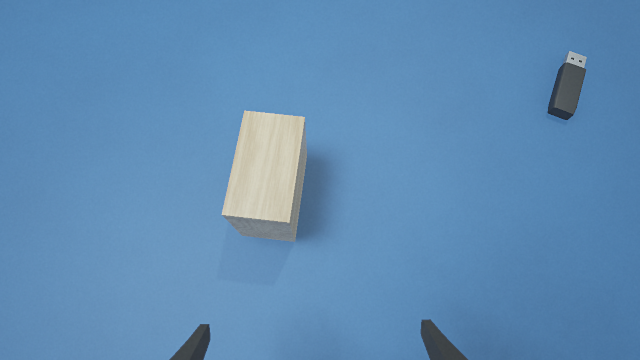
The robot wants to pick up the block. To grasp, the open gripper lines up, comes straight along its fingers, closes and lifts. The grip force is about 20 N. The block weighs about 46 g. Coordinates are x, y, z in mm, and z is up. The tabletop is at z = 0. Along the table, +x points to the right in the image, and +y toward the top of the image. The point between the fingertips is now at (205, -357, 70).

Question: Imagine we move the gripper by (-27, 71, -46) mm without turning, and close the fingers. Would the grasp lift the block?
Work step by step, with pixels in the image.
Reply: Open fingertips: (197, 181) and (333, 179)
Their height above the table: 24 mm
Way in: clear.
The fingers overlap it by 30 mm from their tips.
Width at the pads: 33 mm
Once gripped, the pads press on it head-on.
Weight: about 46 g
Center of mass: (271, 180)
The pads can hold that.
Answer: Yes.

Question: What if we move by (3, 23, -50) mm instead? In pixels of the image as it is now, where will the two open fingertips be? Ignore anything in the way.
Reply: (249, 274) and (394, 272)
